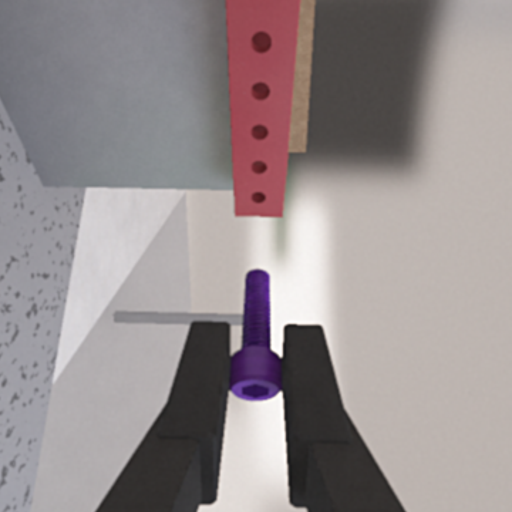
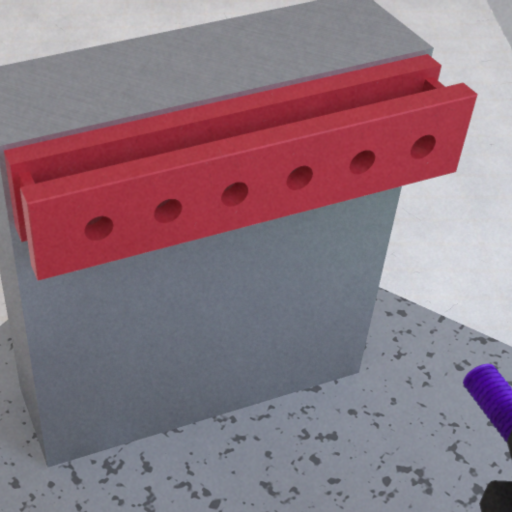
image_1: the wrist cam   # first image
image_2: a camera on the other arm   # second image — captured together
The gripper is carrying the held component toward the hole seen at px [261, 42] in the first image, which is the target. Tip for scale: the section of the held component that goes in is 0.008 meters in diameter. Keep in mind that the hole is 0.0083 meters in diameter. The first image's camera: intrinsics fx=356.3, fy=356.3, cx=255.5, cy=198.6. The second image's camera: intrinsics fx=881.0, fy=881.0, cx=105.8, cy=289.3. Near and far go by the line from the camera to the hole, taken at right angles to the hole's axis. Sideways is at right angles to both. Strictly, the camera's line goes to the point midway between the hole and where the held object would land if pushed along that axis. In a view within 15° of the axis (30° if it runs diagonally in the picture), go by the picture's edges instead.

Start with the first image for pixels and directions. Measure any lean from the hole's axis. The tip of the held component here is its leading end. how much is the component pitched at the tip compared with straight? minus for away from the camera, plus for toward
-3.5°

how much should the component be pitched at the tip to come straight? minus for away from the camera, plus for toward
+3.5°

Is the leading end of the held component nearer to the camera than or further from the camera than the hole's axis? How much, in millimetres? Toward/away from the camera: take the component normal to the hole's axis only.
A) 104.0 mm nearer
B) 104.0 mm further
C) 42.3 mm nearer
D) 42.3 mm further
D

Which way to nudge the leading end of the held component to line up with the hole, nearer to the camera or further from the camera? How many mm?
42.3 mm nearer
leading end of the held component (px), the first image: (257, 276)
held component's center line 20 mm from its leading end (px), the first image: (256, 337)
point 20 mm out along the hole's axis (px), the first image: (260, 61)
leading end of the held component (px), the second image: (478, 375)
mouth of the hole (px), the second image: (168, 211)
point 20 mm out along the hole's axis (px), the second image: (196, 255)
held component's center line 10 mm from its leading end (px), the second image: (504, 409)
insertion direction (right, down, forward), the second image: [-0.32, -0.64, 0.70]
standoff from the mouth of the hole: 80.6 mm
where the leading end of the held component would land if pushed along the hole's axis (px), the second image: (306, 175)
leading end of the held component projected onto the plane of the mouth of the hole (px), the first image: (260, 136)
